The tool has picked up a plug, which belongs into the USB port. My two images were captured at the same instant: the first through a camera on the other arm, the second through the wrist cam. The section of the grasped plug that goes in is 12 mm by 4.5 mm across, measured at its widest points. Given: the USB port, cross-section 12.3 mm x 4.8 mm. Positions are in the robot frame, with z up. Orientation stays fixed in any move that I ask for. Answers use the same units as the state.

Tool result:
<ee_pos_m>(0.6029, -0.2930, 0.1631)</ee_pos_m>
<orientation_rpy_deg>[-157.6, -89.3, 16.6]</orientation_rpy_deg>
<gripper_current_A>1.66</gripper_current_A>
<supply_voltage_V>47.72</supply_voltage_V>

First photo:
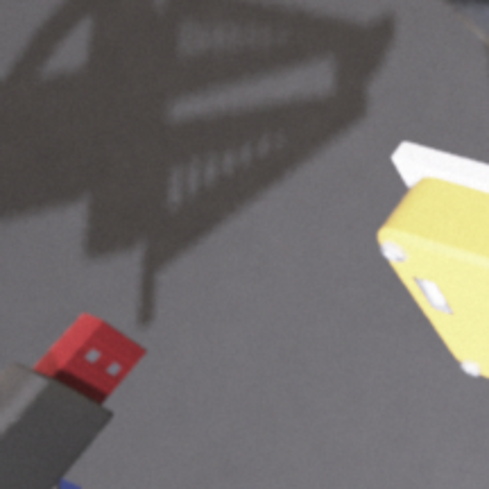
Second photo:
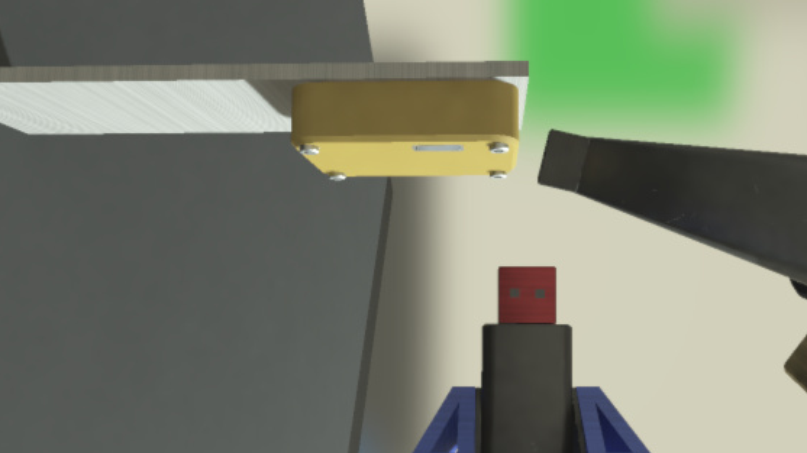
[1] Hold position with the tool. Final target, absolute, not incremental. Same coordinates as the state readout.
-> (0.6029, -0.2930, 0.1631)
